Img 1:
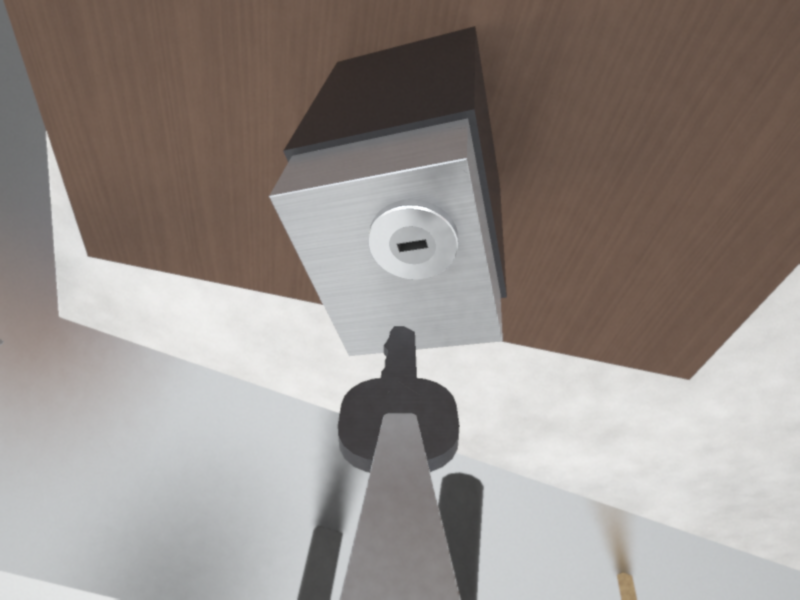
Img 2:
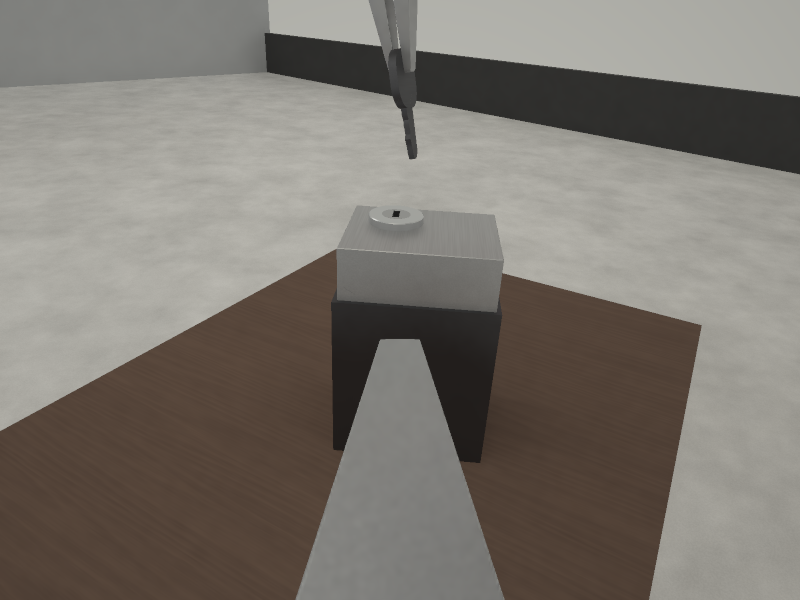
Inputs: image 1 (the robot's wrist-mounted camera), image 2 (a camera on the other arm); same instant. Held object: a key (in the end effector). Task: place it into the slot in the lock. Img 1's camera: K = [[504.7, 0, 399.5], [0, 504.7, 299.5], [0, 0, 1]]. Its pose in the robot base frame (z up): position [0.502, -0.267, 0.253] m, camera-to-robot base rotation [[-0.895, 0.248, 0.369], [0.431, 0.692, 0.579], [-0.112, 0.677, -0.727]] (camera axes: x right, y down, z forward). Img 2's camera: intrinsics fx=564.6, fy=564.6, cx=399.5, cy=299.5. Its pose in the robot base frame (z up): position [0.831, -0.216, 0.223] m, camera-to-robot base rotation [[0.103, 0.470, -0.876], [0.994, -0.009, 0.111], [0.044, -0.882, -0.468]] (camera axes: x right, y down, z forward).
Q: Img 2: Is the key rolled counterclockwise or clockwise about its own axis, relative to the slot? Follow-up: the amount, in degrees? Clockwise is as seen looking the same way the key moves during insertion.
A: 15° clockwise
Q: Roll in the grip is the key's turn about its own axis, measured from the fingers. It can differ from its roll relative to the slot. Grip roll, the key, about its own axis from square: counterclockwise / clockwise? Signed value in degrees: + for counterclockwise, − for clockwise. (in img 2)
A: 0
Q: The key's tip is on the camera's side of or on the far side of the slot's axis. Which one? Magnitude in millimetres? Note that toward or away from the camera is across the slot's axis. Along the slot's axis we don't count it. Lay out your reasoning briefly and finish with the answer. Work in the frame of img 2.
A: Img 2: tip at [412, 159], slot at [396, 214]
Img 1: tip at [399, 329], slot at [412, 245]
Let g be the gap along the axis, d the offset away from img 2's camera, and s the offset to the right in img 2
s ≈ 7.0 mm
In img 2 it looks 26.9 mm out along the axis: 0.94 g + 0.33 d = 26.9
In img 1 it looks 0.0 mm across the axis (right is positive): 0.91 d + 0.42 s = 0.0
Solving: g = 29.8 mm, d = -3.2 mm
Final answer: 3.2 mm to the camera's side
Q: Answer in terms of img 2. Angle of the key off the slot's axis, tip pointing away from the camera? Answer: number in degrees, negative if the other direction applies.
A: -10
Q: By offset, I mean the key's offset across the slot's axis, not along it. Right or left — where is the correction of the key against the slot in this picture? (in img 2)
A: Left
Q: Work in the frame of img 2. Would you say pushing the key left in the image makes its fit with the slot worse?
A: No
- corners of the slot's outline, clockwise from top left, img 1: [396, 243], [426, 239], [428, 247], [399, 252]
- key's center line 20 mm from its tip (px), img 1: [398, 373]
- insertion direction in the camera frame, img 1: [0.11, -0.68, 0.73]
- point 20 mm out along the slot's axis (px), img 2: [397, 176]
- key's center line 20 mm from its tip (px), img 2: [407, 116]
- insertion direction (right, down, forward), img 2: [-0.04, 0.88, 0.47]
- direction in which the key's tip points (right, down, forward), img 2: [0.13, 0.95, 0.30]
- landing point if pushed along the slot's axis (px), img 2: [409, 216]
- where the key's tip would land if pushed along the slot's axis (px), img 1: [409, 264]
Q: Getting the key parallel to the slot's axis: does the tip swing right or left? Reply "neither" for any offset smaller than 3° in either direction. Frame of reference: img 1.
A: right
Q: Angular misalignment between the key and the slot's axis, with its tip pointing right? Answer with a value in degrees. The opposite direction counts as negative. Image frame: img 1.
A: -5
